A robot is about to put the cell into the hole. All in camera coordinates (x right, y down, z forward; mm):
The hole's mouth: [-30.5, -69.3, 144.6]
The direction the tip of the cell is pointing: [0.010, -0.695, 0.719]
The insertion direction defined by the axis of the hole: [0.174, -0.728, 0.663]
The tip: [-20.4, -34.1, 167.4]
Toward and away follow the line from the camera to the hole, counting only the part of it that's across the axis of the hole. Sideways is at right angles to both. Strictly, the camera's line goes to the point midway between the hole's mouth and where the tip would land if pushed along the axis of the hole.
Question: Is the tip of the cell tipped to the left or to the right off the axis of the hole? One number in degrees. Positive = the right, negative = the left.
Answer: -6

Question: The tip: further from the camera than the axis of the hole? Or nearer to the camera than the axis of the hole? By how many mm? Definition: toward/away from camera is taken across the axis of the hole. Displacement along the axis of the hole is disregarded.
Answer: 28.3 mm further

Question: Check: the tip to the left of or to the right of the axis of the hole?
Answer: Right

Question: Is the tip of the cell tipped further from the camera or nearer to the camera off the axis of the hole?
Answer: Further
